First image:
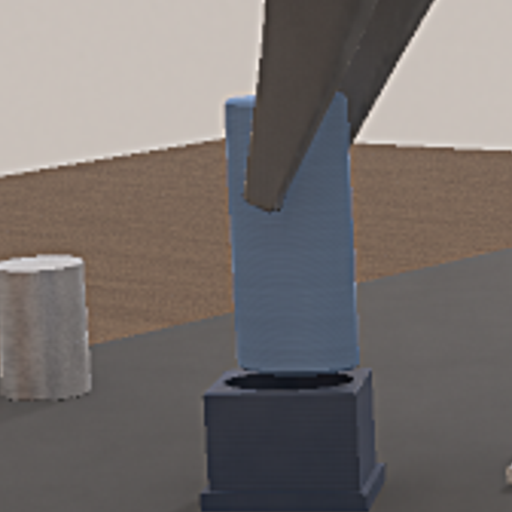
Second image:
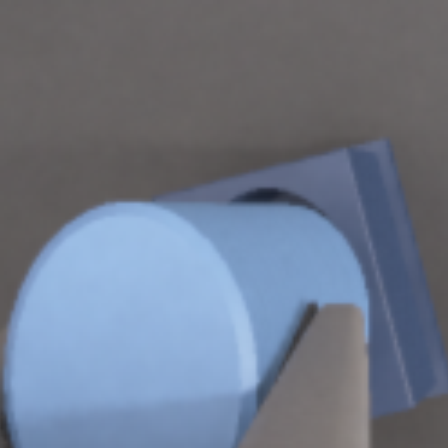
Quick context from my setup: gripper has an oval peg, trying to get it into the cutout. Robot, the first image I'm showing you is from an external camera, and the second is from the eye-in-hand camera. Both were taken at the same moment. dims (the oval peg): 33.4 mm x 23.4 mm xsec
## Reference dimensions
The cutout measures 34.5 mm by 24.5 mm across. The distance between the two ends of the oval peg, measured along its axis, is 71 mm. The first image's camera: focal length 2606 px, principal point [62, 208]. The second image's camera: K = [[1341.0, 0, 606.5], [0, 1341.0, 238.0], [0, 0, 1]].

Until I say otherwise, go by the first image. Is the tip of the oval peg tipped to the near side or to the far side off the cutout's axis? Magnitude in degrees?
Near side, 2°
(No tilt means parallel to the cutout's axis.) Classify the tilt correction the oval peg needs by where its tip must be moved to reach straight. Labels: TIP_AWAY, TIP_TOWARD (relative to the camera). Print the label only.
TIP_AWAY
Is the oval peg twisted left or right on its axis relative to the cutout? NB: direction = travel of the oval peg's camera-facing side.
Left
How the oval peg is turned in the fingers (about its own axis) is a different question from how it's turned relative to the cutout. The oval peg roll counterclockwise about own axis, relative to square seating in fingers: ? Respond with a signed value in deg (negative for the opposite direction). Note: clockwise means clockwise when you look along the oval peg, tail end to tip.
0
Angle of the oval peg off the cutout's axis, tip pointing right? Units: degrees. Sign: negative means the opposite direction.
0
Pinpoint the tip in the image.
[298, 367]
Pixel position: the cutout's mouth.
[288, 380]
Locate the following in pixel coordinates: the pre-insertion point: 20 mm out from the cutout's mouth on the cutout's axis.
[284, 305]
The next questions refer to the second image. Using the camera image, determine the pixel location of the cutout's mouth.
[282, 302]
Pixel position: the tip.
[289, 319]
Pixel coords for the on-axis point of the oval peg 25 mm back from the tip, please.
[247, 336]
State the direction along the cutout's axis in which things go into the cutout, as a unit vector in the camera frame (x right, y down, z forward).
[0.00, -0.03, 1.00]
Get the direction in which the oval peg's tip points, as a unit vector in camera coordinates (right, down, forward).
[-0.02, -0.02, 1.00]
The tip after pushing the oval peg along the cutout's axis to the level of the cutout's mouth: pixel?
[294, 317]
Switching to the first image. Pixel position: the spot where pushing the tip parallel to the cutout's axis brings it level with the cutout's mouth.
[298, 379]
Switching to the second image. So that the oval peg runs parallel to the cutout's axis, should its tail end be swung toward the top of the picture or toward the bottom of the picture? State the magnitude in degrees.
Down, 1°
